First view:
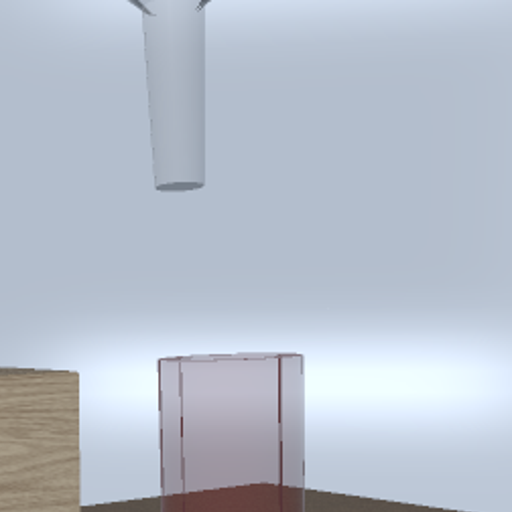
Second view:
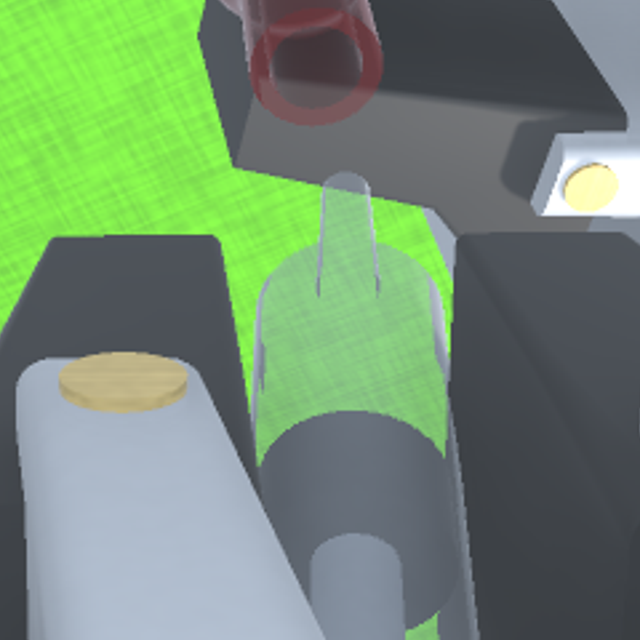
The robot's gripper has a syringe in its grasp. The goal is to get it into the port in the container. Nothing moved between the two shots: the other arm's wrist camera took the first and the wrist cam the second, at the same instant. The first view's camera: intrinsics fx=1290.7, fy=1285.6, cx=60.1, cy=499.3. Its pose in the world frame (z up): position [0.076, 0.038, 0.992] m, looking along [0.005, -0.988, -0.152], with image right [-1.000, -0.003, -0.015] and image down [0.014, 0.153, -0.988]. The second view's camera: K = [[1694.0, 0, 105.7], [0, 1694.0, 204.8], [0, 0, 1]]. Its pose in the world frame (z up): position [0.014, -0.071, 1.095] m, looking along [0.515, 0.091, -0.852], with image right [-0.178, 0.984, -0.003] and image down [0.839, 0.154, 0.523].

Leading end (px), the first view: (179, 186)
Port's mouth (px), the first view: (229, 356)
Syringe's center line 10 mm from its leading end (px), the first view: (173, 25)
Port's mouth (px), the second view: (316, 68)
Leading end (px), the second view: (345, 192)
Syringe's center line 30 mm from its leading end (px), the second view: (353, 496)
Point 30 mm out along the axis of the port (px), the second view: (367, 323)
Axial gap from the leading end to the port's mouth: 10.9 mm
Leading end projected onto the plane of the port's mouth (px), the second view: (329, 110)
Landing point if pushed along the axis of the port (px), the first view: (183, 359)
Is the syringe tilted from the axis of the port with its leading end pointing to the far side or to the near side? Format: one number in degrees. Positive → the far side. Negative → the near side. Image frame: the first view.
-5.5
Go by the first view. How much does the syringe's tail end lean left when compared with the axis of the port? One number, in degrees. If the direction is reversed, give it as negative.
0.8
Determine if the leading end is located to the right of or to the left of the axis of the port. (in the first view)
Left
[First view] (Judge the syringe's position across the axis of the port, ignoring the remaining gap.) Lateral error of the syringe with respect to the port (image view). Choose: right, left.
Left
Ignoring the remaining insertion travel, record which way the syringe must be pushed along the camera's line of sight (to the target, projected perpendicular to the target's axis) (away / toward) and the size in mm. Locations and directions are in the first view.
Away, 2.1 mm
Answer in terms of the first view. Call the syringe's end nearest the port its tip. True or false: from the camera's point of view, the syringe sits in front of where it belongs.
True
